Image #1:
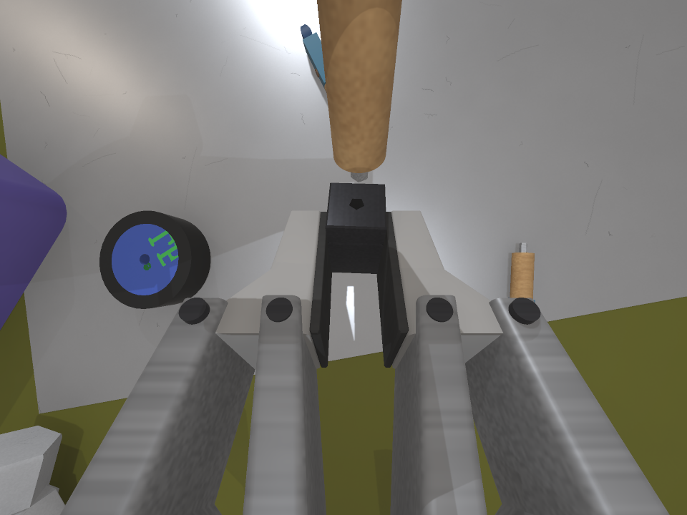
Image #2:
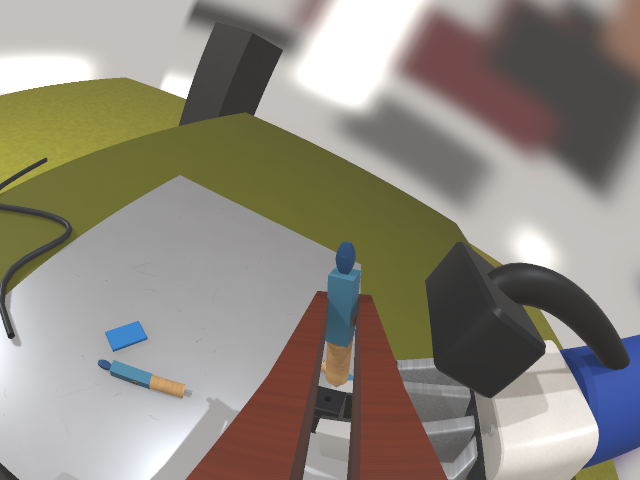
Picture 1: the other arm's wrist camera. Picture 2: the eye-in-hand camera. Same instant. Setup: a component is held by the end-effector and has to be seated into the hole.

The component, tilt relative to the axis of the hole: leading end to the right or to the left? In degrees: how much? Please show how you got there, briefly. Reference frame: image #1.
Leading end at (359, 176)
20 mm back along its center line: (359, 54)
If it were straight, that would be at (364, 54)
The difference has a component of 5.4 px to the left
At about 7.93 px/mm, that's 5.4 / 7.93 = 0.7 mm
Its tail end leans asin(0.7 / 20) = 2° that way, so its leading end points to the right
Answer: 2° right
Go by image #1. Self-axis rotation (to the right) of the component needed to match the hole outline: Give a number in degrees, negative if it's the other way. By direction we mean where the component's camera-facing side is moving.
6
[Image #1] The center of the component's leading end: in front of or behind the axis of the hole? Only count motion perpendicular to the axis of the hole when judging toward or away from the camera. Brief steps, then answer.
Image #1: leading end at (359, 176), hole at (356, 203)
Image #2: leading end at (336, 385), hole at (328, 399)
Let g be the gap along the axis, d the offset away from image #1's camera, and s the offset to the right in image #1
s ≈ 0.4 mm
In image #1 it looks 5.1 mm out along the axis: 0.67 g + 0.75 d = 5.1
In image #2 it looks 2.9 mm across the axis (right is positive): -0.97 d + 0.24 s = 2.9
Solving: g = 10.8 mm, d = -2.9 mm
Answer: In front
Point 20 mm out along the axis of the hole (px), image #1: (359, 122)
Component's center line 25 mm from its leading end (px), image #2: (339, 343)
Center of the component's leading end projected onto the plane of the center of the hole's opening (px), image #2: (334, 400)
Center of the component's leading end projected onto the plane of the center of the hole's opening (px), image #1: (358, 213)
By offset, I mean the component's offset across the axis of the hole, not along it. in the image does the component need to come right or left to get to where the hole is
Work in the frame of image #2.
left
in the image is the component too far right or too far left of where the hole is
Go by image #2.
too far right
